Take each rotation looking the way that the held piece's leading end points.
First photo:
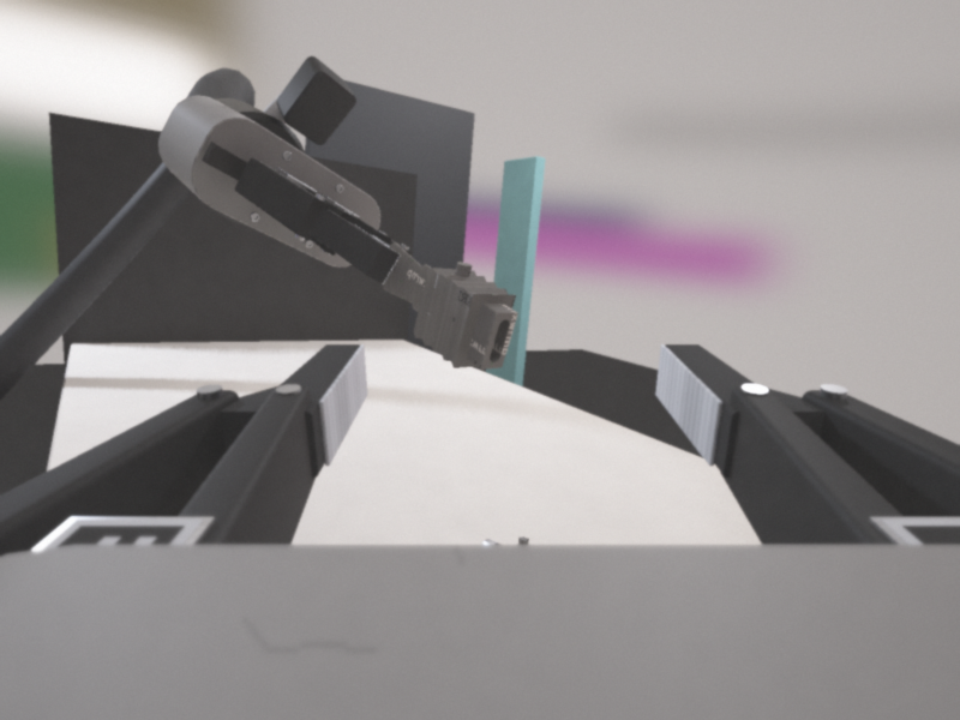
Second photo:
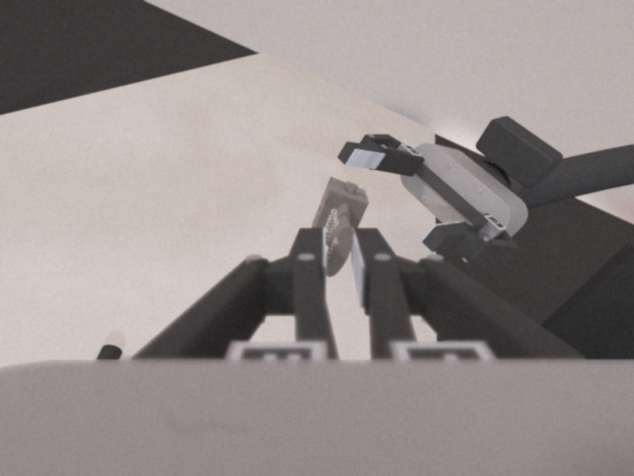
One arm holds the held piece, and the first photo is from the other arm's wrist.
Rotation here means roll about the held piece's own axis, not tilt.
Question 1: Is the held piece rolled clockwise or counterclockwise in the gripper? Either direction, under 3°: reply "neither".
Clockwise
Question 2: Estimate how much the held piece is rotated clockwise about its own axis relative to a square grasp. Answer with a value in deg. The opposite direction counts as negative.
21
